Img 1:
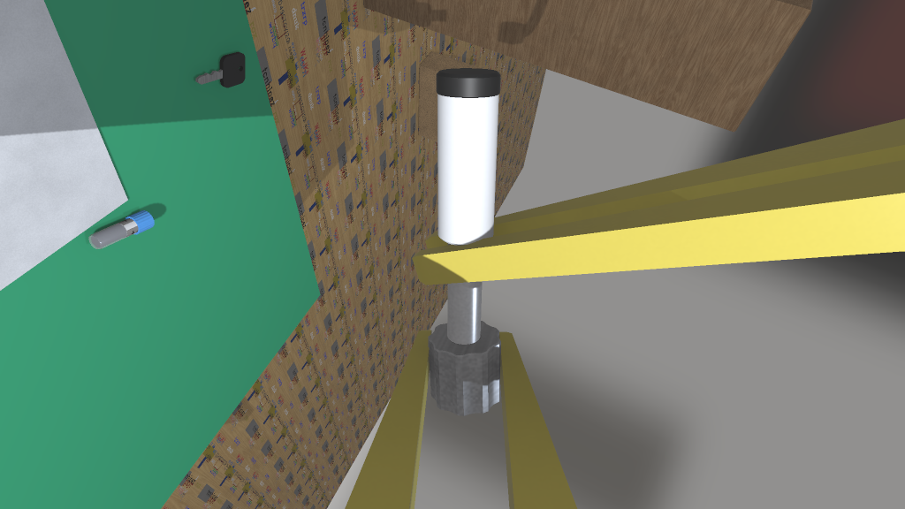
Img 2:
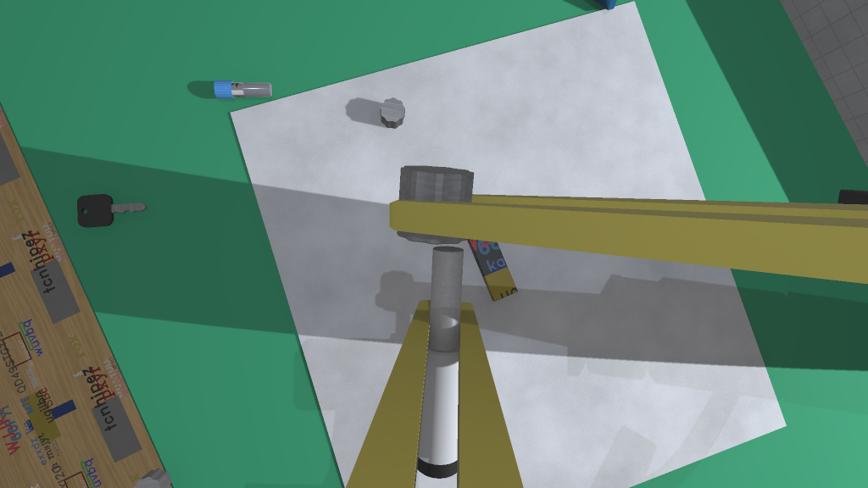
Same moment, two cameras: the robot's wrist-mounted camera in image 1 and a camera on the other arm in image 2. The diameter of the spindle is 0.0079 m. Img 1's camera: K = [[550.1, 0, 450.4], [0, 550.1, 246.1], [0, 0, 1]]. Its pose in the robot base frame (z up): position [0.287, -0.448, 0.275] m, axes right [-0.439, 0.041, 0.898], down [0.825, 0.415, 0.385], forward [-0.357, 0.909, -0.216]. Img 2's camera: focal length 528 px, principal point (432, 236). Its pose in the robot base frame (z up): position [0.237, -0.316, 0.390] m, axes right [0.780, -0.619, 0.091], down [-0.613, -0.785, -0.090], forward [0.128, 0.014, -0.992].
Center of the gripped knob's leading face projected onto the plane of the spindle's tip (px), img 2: (431, 247)

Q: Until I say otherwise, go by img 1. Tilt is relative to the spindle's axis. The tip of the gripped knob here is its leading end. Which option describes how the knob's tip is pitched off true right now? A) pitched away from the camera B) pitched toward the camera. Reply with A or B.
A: A
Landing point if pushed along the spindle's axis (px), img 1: (464, 325)
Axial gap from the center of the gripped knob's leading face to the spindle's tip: 3.0 mm
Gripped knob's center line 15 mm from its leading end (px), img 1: (466, 386)
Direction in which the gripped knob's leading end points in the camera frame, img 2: [-0.07, 0.97, 0.22]
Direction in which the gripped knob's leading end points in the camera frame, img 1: [-0.03, -0.93, -0.36]
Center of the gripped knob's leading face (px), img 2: (432, 236)
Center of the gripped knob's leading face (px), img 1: (464, 336)
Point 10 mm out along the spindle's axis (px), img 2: (450, 210)
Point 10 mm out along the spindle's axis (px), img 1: (463, 369)

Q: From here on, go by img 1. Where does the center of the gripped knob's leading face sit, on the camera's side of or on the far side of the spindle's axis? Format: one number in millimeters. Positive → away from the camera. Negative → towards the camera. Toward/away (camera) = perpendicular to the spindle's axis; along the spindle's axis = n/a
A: 4.3
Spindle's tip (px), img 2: (448, 249)
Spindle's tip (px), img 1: (463, 335)
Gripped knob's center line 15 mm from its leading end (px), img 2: (436, 177)

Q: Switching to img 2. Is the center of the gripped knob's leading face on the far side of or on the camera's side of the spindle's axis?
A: Far side

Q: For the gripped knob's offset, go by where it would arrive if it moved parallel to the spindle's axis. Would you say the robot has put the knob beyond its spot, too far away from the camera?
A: Yes
